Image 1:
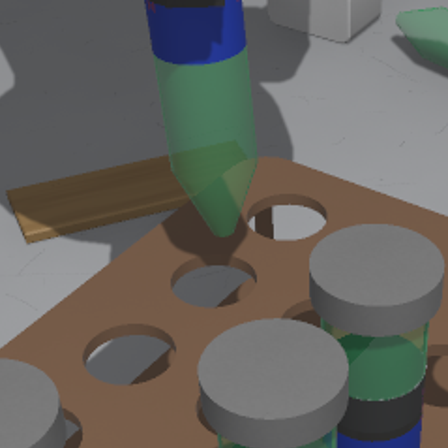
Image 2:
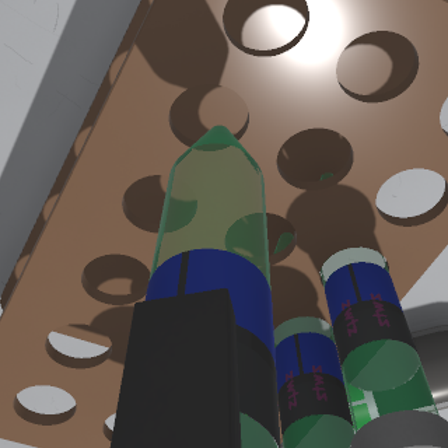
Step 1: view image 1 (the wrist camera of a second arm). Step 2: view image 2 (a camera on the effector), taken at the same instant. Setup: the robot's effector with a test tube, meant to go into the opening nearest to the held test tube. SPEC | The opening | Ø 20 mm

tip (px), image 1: [223, 231]
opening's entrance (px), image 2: [209, 118]
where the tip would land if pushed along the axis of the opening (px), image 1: [226, 271]
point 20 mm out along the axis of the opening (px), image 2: [209, 175]
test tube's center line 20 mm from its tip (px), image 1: [212, 149]
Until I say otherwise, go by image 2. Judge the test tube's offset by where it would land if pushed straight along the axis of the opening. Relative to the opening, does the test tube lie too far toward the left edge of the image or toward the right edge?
It lies too far toward the right edge.
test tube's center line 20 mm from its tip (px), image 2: [215, 195]
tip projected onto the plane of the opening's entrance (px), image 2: [218, 105]
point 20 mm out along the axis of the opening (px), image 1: [206, 206]
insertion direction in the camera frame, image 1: [-0.02, 0.69, 0.72]
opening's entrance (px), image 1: [213, 280]
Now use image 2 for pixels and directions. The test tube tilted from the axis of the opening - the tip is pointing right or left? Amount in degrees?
3 degrees right
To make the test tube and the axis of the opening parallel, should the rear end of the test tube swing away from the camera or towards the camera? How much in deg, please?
4 degrees away
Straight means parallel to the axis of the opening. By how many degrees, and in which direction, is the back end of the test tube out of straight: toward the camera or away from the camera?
4°, toward the camera
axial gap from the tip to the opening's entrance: 0.011 m
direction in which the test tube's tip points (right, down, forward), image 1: [0.03, 0.74, 0.67]
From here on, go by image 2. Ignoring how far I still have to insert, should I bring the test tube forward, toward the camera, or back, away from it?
I should bring it back.
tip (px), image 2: [219, 134]
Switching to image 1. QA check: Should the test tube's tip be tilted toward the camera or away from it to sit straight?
The tip should be tilted 4° away from the camera.
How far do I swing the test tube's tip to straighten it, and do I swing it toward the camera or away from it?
4°, away from the camera
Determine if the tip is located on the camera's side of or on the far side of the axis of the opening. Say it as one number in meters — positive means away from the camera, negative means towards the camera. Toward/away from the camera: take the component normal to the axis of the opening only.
+0.003
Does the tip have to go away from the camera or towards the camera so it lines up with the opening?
towards
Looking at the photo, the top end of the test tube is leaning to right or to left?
left
